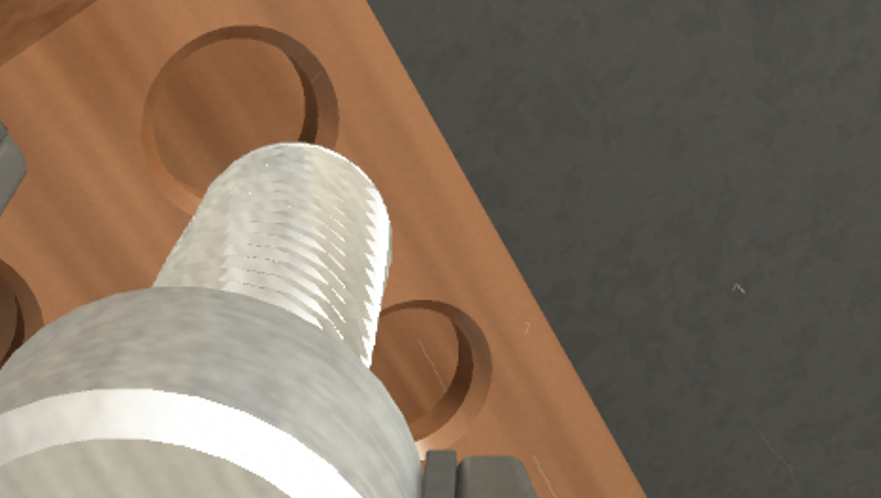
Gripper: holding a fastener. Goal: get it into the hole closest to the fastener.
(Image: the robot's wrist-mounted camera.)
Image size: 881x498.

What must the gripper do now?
Swing the fastener's rear end 25 degrees to the right and 4 degrees toward the bottom of the picture, pivoting on its tip. Move the fastener 4.8 mm to the right. Then push it straight in.

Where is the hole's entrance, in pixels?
(242, 128)

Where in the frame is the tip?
(297, 232)

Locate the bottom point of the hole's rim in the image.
(248, 209)

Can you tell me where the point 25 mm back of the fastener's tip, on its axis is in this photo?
(266, 315)

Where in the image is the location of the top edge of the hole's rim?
(236, 42)

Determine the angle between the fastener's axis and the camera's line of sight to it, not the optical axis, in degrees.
18 degrees

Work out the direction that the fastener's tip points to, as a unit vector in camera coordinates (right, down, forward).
[0.00, -0.41, 0.91]

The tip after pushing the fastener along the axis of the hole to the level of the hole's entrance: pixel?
(203, 136)
